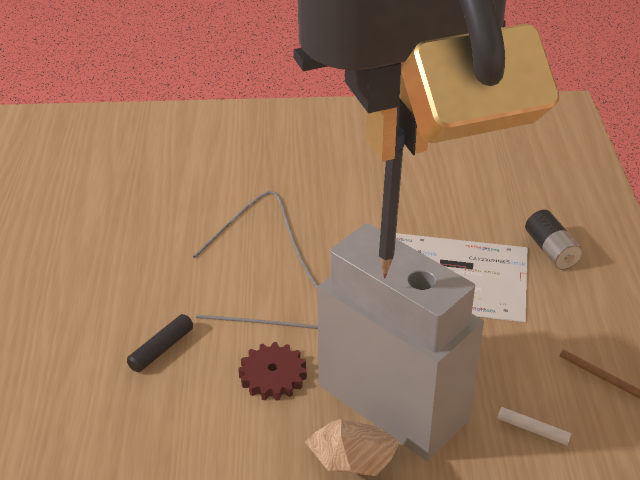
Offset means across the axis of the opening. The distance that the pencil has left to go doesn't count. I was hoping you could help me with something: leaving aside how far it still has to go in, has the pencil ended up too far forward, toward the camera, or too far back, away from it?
forward

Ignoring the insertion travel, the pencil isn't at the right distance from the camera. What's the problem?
It's too close to the camera.

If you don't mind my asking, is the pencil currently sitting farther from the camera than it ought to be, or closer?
closer

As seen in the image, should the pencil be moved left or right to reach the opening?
Right

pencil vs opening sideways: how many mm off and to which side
23.0 mm, left

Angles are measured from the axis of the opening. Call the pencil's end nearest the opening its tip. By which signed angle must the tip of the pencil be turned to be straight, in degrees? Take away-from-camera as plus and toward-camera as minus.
+5°
